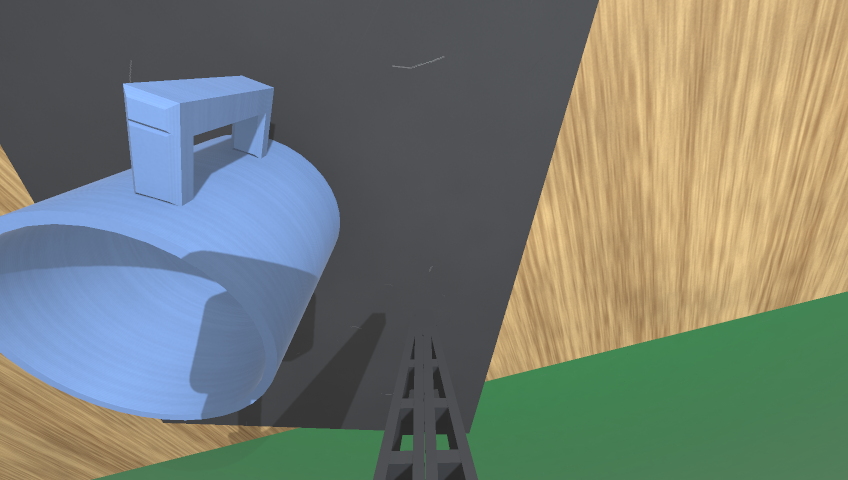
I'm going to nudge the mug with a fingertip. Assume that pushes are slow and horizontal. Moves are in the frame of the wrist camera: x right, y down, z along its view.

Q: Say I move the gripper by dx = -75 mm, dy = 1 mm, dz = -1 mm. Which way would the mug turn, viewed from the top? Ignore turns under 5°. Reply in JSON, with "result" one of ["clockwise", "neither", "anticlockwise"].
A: {"result": "clockwise"}

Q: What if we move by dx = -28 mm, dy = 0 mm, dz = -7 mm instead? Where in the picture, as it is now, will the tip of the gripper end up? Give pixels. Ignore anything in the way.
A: (355, 321)

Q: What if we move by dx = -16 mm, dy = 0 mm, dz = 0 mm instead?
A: (387, 317)

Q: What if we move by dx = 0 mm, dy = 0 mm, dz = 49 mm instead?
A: (423, 296)

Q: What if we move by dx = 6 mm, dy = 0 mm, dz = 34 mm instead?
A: (433, 301)
